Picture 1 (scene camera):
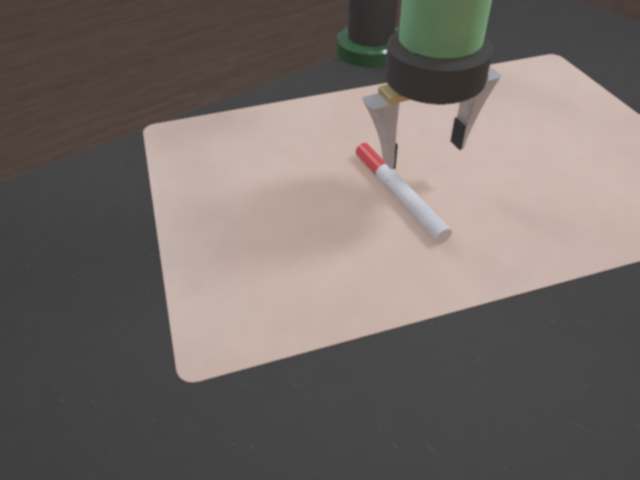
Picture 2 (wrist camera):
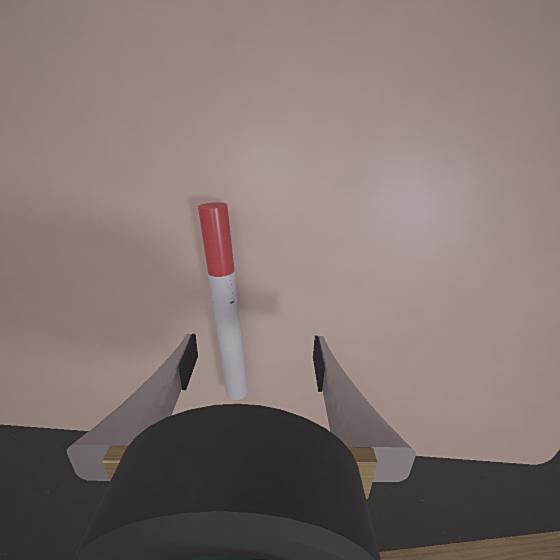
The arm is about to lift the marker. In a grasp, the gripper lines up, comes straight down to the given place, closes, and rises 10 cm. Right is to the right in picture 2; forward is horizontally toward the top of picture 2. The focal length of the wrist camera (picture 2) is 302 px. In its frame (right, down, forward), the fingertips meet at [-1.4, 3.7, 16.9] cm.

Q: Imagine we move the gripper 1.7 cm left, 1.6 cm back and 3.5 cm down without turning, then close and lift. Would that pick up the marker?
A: Yes

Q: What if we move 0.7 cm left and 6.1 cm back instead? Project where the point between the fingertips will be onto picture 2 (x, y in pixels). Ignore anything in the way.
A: [247, 421]

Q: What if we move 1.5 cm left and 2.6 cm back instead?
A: [232, 380]

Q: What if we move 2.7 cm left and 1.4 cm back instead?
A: [209, 365]
